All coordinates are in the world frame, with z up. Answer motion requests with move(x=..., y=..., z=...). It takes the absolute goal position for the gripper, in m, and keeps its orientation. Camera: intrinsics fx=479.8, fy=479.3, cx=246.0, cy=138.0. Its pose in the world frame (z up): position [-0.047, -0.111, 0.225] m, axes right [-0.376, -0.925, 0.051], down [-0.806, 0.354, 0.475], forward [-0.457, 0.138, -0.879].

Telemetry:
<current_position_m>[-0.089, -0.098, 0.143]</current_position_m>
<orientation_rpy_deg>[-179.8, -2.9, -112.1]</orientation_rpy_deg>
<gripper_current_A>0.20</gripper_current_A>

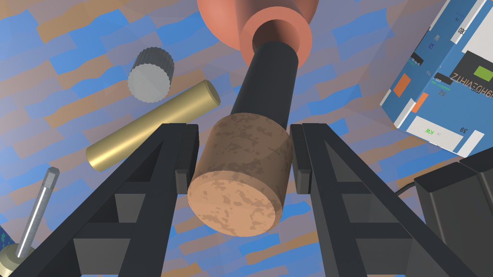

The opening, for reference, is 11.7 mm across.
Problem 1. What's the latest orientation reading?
[-179.8, -2.9, -112.1]
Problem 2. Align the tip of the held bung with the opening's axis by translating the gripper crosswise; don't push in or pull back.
move(x=-0.088, y=-0.099, z=0.143)
